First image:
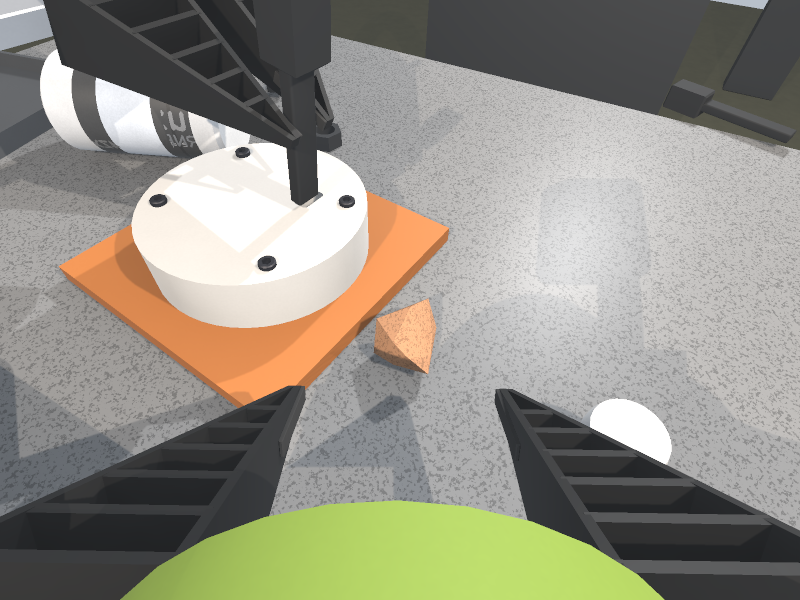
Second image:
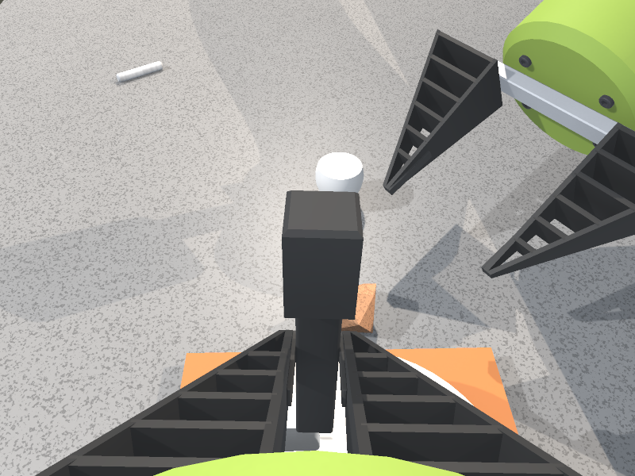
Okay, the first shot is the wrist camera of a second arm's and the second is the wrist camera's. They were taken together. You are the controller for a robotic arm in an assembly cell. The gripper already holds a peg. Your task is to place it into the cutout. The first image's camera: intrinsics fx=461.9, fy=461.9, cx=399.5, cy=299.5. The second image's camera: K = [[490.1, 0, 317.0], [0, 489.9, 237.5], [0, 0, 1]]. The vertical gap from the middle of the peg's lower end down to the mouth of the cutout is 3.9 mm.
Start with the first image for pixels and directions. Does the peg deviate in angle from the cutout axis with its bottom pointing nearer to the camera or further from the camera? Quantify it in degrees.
Further, 6 degrees
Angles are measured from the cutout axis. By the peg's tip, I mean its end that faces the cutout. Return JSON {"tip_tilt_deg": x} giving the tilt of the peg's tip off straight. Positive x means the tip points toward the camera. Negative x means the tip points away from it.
{"tip_tilt_deg": -6}
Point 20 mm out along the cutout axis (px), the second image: (298, 406)
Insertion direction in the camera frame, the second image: [-0.01, 0.70, 0.72]
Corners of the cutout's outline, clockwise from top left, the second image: (280, 428), (319, 427), (320, 450), (279, 451)
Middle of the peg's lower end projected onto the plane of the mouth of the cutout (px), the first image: (306, 206)
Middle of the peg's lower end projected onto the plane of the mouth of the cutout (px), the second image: (314, 430)
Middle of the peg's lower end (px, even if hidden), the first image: (304, 197)
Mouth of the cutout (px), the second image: (299, 439)
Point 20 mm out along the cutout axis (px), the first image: (302, 151)
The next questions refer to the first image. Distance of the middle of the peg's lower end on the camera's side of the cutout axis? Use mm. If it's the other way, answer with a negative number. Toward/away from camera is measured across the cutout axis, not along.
4.5
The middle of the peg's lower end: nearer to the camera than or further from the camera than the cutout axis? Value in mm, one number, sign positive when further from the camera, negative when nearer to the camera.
-4.5
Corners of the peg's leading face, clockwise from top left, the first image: (292, 200), (309, 189), (317, 194), (300, 206)
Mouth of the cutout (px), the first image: (309, 198)
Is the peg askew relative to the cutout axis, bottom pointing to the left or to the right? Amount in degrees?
Left, 4 degrees
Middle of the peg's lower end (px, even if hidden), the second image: (314, 424)
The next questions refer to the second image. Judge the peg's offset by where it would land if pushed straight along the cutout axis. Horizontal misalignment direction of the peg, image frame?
right
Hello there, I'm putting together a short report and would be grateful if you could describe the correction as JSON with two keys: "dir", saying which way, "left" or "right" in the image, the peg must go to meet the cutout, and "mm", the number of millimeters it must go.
{"dir": "left", "mm": 4.1}
